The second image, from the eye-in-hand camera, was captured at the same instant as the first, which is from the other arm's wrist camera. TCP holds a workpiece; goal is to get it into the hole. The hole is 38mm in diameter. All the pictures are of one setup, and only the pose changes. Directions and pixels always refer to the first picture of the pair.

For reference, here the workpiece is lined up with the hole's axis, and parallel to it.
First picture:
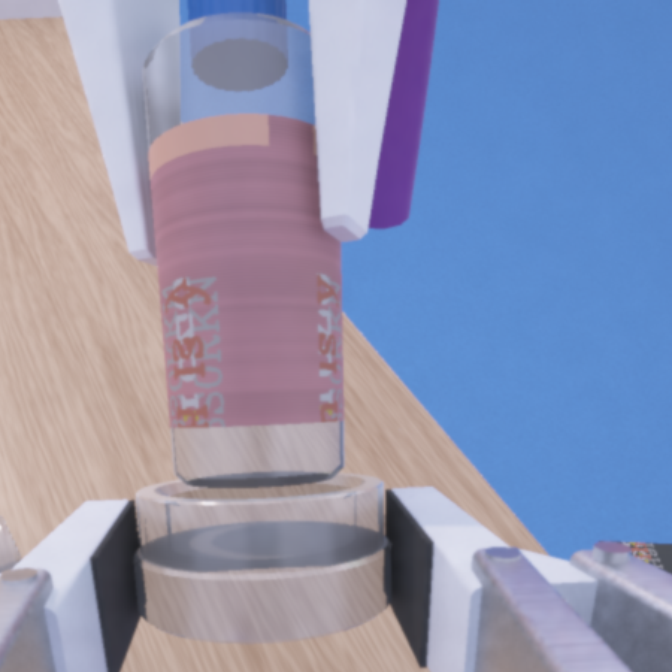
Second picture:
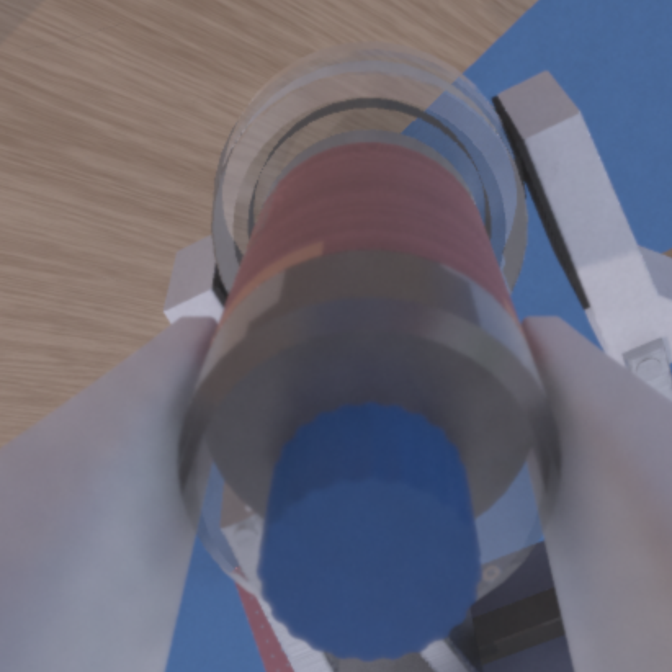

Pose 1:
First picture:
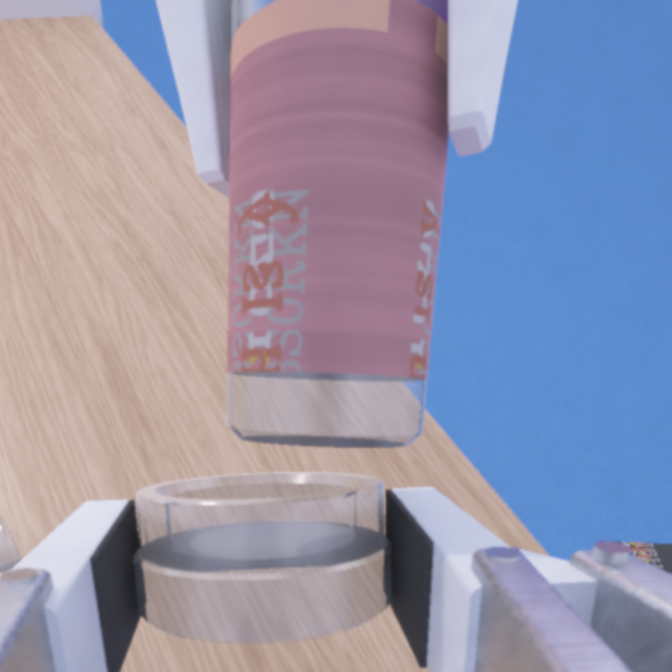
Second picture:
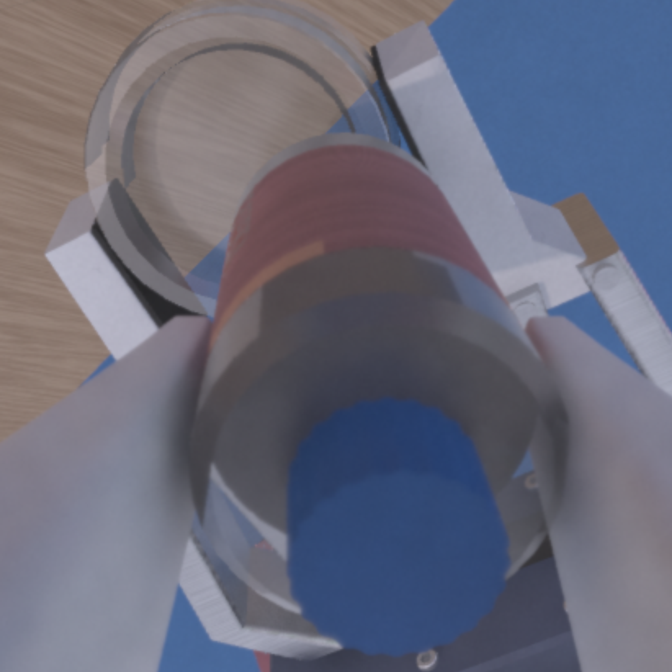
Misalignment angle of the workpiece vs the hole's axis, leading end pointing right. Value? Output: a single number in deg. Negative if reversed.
-4
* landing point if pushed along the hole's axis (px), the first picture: x=324, y=490
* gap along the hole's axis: 9 mm

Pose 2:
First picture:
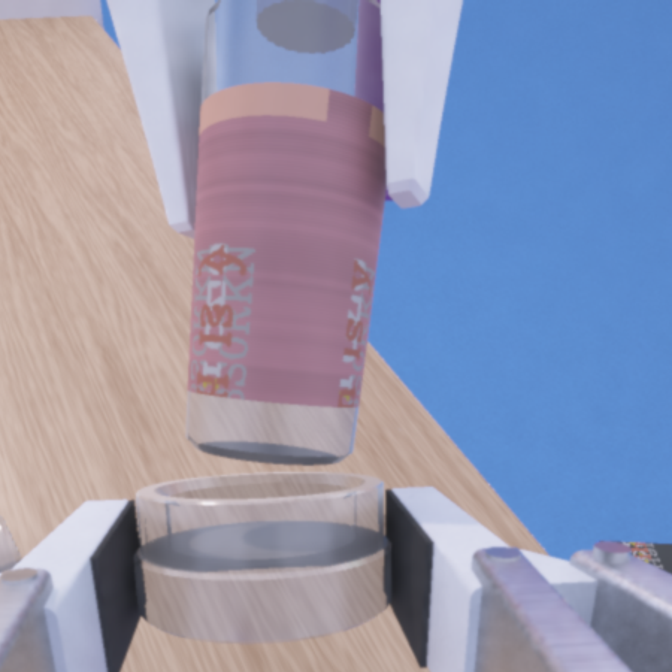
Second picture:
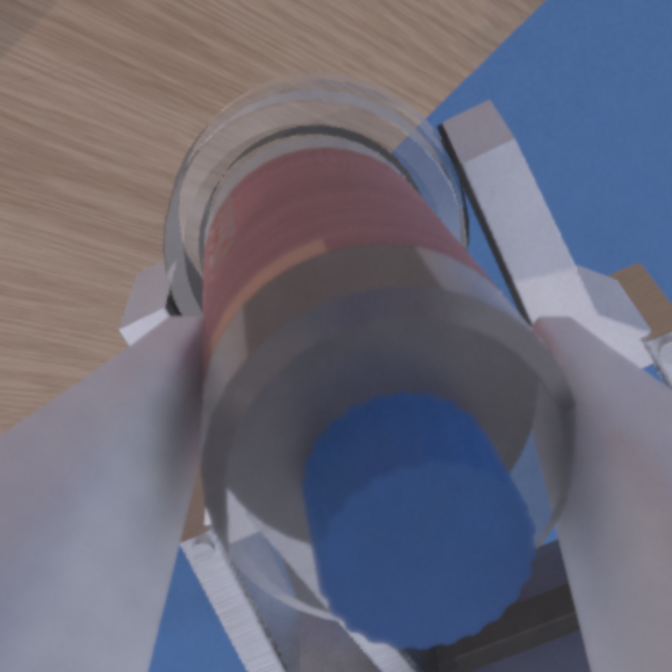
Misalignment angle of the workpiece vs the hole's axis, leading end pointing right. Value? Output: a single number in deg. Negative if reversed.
-7
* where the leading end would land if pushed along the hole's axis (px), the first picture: x=270, y=482
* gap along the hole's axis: 6 mm

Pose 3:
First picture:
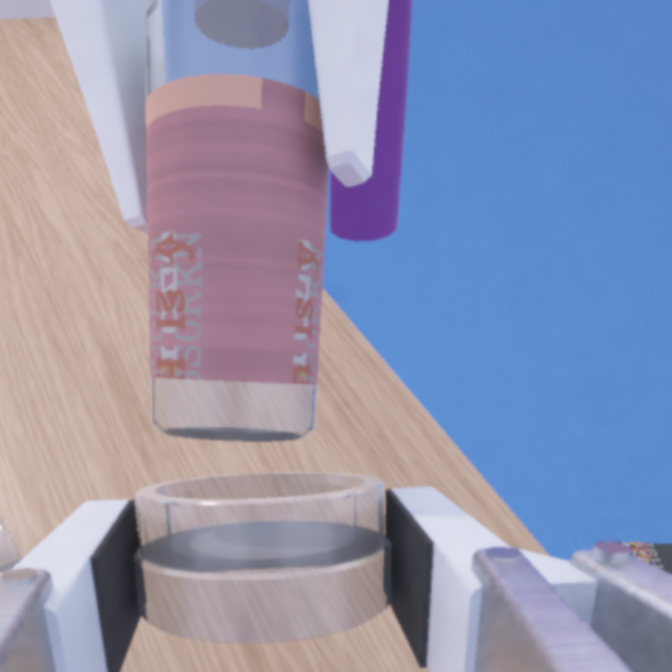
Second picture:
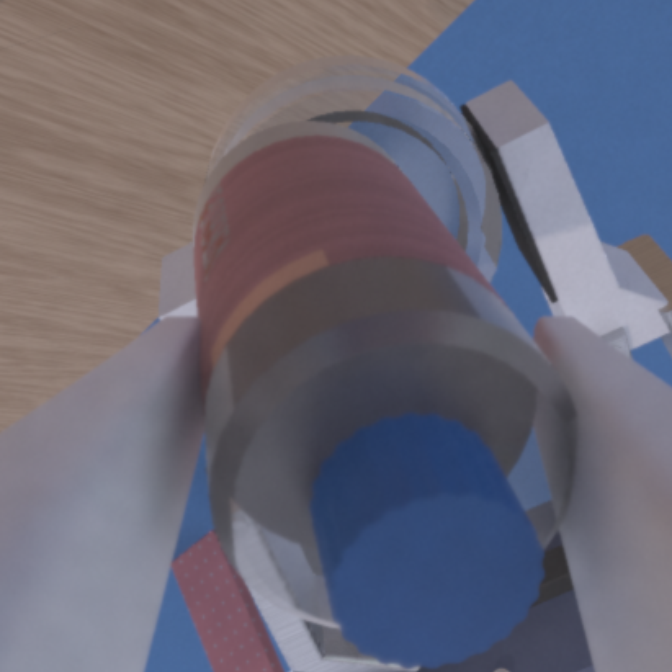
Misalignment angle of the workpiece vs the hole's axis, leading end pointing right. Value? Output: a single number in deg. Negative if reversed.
-5
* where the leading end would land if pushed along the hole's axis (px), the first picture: x=236, y=480
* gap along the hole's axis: 10 mm

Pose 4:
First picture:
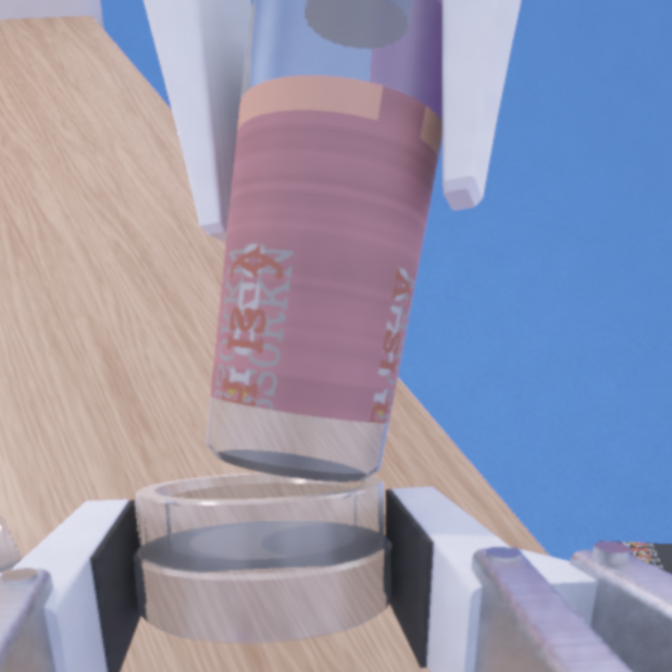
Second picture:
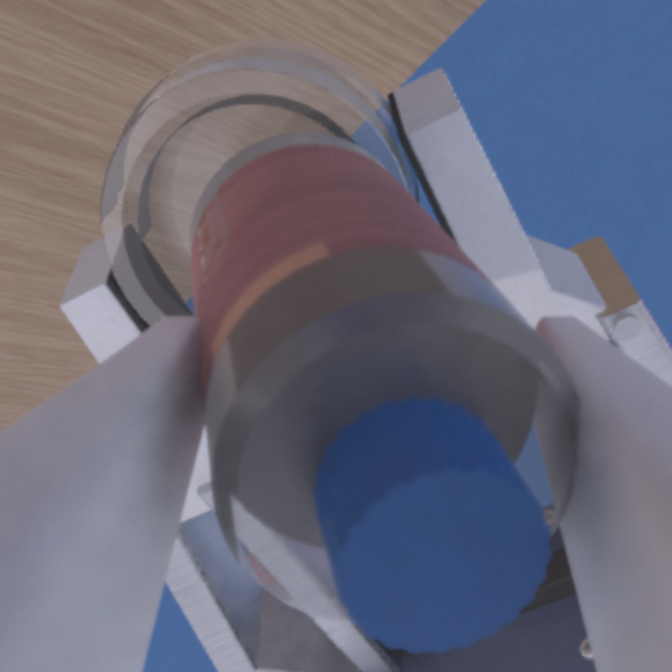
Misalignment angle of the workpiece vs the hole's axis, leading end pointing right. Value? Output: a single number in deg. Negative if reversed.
-10
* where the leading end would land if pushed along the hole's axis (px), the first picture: x=292, y=484
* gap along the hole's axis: 4 mm

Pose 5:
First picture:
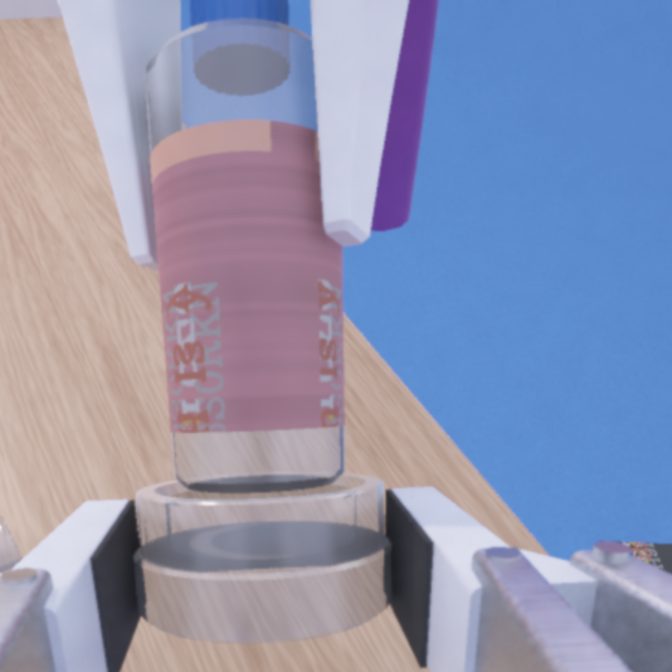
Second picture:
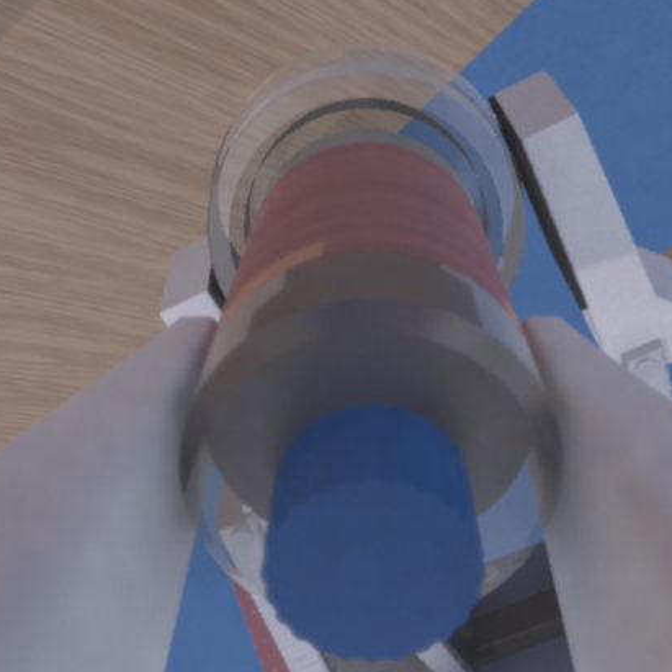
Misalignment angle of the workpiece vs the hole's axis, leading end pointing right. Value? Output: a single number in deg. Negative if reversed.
0
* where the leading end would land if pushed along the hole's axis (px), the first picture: x=260, y=484
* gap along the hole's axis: 0 mm
